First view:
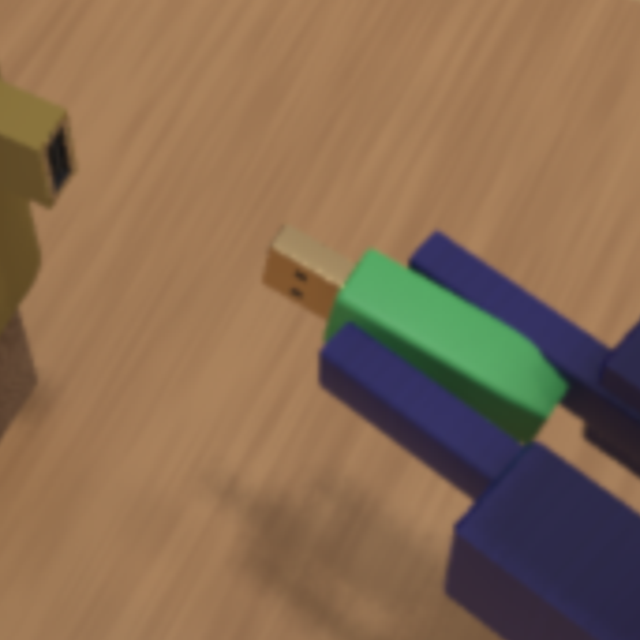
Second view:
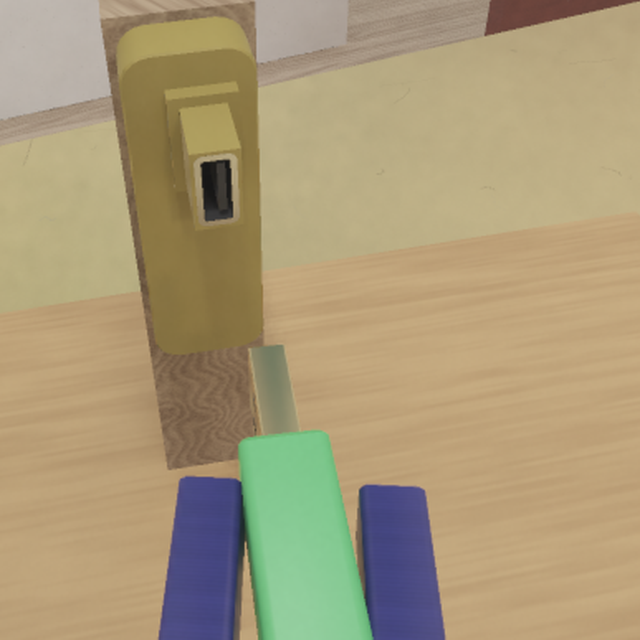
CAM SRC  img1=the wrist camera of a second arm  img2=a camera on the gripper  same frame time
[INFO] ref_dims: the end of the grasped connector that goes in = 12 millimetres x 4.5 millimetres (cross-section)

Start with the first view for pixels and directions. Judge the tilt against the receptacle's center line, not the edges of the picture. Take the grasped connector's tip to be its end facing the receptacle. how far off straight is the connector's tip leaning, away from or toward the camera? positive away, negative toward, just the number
-5.1°

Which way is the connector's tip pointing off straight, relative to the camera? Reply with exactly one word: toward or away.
toward

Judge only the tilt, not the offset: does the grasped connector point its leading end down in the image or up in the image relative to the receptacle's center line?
up

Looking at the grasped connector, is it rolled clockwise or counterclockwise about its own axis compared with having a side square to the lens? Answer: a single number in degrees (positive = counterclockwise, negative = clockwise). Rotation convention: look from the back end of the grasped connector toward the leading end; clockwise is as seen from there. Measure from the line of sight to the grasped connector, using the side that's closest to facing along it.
-26.6

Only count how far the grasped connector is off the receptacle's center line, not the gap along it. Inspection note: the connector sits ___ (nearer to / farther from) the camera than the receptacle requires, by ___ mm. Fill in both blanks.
Farther from, 1.0 mm

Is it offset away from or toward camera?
Away
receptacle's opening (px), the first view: (58, 160)
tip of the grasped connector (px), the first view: (272, 252)
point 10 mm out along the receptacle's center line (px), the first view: (116, 186)
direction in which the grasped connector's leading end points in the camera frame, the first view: [-0.84, -0.51, 0.16]
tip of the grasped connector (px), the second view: (266, 371)
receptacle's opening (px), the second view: (217, 190)
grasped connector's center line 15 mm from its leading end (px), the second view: (286, 489)
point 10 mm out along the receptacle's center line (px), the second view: (227, 232)
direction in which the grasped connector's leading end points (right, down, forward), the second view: [-0.10, -0.68, 0.72]
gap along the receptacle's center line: 35.3 mm
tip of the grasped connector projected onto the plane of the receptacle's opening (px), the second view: (223, 193)
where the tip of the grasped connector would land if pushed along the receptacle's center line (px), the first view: (62, 158)
